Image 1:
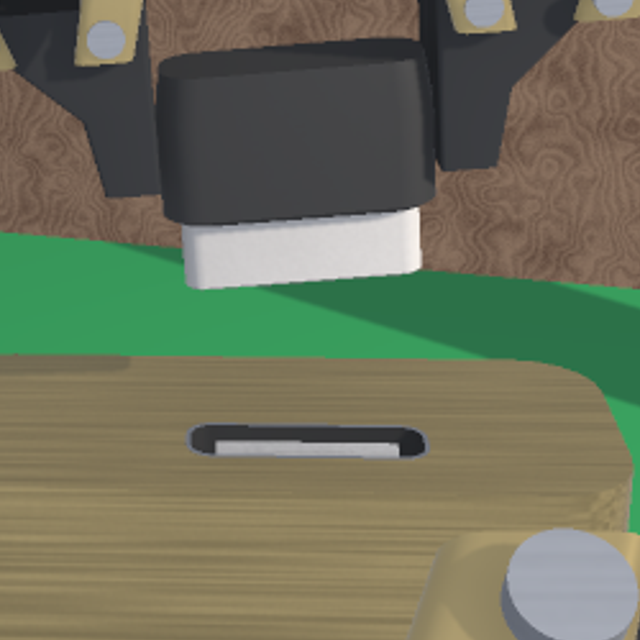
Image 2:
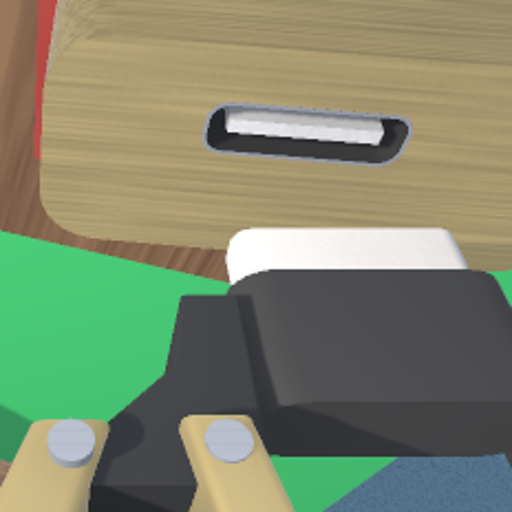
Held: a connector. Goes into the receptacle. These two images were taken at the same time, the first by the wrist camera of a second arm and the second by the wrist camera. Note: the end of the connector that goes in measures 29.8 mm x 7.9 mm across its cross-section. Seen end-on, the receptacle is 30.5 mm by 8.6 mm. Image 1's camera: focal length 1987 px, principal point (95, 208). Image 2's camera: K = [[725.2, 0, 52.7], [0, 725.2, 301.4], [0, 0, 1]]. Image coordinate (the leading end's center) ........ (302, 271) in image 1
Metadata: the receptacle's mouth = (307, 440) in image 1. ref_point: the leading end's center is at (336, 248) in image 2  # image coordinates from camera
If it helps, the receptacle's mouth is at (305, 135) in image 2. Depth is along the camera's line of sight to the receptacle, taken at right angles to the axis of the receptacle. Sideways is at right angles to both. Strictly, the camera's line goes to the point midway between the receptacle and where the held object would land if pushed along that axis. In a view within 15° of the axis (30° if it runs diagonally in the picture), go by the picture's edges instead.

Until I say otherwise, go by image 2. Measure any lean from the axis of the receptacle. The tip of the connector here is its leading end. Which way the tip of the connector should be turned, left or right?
It should be turned to the right.
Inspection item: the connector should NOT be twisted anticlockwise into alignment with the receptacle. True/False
True
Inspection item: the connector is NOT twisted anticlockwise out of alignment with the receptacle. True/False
False
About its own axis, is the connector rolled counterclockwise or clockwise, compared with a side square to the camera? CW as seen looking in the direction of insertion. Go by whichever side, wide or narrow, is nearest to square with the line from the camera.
clockwise
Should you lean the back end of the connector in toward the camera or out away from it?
toward
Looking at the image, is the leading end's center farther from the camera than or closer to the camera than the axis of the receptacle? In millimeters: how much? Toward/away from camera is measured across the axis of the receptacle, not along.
1.5 mm farther
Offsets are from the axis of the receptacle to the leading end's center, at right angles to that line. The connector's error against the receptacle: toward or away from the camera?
Away
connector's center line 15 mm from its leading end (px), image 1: (295, 159)
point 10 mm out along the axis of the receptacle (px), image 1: (309, 371)
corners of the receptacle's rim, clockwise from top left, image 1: (190, 424), (420, 428), (427, 457), (190, 454)
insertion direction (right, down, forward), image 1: [0.01, 0.94, 0.34]
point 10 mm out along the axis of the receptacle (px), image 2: (315, 177)
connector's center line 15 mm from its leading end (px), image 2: (367, 335)
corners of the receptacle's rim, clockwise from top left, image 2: (213, 103), (415, 120), (392, 164), (202, 149)
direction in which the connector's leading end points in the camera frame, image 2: [0.00, -0.77, 0.64]
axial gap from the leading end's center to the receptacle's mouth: 23.5 mm
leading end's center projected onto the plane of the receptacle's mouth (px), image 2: (311, 141)
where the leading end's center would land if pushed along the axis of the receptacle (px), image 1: (297, 437)
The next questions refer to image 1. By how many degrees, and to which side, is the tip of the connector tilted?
5° to the right
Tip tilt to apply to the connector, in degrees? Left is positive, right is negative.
+5°
